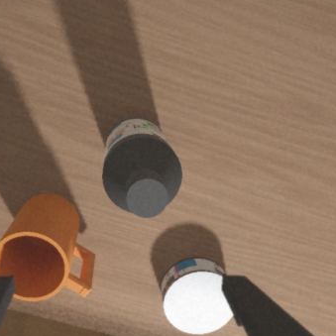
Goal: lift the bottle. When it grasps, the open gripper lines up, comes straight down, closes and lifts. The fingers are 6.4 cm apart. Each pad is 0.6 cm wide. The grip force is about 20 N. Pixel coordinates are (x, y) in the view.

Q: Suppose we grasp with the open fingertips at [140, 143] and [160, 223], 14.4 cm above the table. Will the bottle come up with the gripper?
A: Yes
